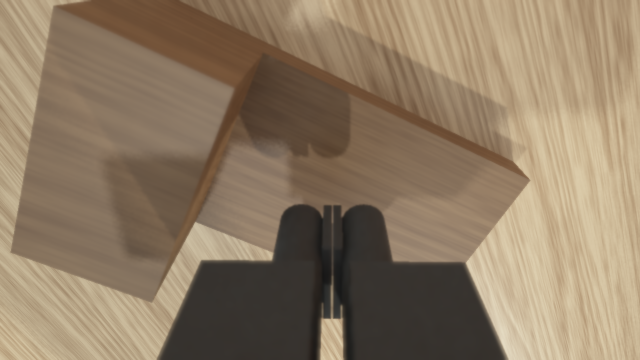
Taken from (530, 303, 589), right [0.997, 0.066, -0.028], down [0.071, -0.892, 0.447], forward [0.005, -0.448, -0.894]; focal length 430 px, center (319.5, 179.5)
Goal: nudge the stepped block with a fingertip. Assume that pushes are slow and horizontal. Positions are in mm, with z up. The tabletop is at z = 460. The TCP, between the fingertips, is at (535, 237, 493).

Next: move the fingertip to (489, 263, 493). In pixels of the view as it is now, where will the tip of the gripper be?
(151, 134)

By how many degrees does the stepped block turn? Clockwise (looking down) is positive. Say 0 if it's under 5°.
0

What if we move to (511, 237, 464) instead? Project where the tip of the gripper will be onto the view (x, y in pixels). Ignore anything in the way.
(261, 184)
